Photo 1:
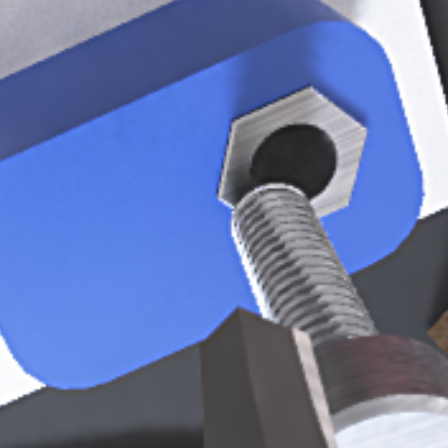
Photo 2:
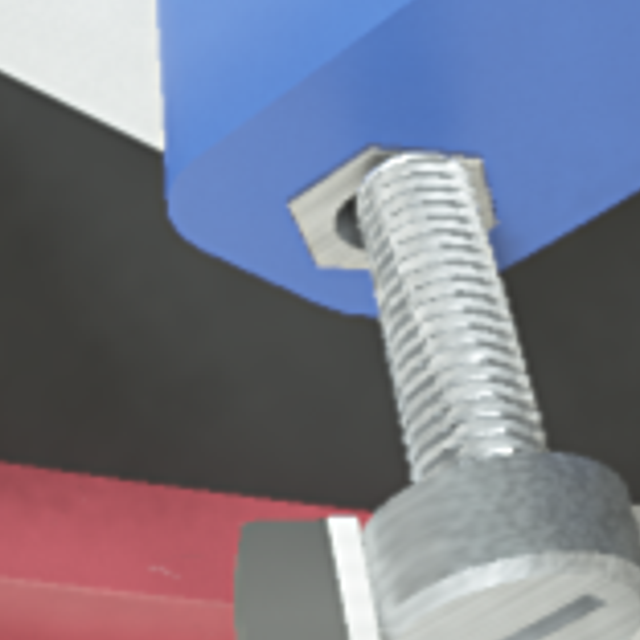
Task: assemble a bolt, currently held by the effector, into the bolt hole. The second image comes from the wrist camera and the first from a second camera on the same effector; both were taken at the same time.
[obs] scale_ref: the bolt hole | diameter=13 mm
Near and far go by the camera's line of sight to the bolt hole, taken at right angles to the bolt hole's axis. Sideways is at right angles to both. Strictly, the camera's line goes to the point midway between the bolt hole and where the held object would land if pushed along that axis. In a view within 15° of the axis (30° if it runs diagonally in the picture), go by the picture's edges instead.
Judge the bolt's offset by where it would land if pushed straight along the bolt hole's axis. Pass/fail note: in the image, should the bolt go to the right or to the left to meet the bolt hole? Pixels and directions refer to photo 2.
To the left
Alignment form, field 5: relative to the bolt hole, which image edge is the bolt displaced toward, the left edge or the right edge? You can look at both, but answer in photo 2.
Right edge
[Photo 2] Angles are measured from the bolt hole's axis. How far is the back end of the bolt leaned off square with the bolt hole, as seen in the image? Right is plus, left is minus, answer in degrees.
3°
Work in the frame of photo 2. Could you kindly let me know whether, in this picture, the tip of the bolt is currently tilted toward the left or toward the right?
The tip is tilted toward the left.
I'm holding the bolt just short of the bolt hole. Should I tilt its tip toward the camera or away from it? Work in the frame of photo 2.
Toward the camera.
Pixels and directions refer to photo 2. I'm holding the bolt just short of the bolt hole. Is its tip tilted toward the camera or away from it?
Away from the camera.
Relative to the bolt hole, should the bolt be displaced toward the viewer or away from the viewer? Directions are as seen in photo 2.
Away from the viewer
